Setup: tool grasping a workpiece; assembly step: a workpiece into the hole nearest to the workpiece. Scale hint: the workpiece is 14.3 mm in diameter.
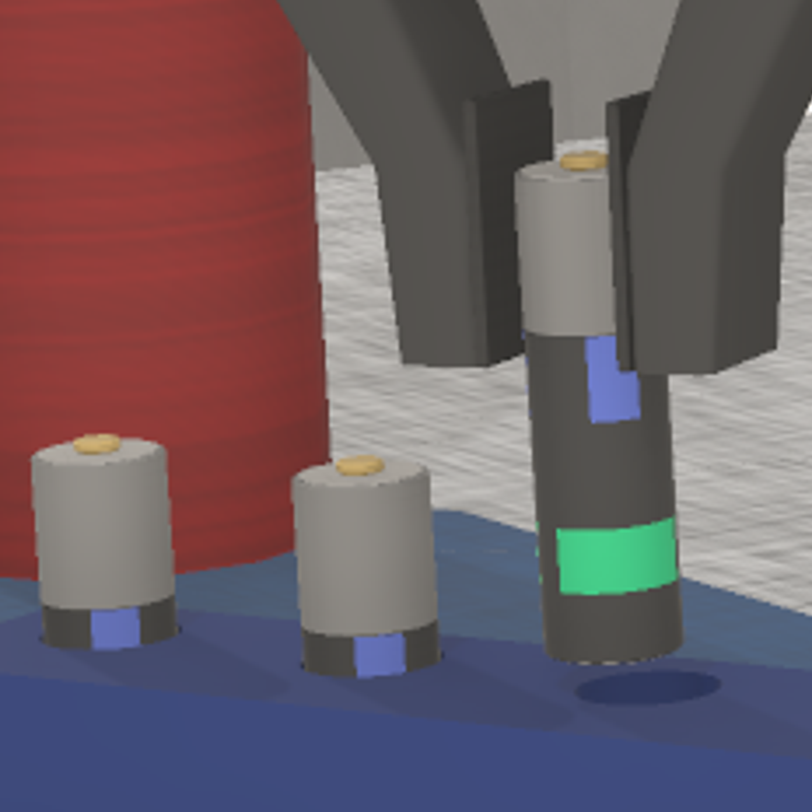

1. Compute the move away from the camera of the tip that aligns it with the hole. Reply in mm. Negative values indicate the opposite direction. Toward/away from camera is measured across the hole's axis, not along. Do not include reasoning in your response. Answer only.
-0.8
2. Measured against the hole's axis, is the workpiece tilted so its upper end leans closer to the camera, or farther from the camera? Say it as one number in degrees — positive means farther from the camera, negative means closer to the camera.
-1
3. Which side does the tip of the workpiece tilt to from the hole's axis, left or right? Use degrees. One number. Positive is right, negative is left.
0
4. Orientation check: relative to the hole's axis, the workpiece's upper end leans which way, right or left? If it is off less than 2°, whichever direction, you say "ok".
ok
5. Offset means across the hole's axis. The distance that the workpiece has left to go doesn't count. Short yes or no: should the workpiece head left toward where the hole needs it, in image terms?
No
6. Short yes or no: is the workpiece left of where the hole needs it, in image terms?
Yes
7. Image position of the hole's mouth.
[648, 687]
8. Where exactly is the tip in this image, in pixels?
[614, 649]
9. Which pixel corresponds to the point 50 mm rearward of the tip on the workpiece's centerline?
[584, 167]
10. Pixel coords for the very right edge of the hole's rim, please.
[722, 683]
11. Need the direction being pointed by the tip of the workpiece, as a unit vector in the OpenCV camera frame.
[0.04, 0.98, 0.19]
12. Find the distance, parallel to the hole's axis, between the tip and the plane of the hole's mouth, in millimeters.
4.0 mm
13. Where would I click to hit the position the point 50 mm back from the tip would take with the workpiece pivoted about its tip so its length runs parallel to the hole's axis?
[588, 166]
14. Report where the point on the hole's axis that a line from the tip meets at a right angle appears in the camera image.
[646, 649]
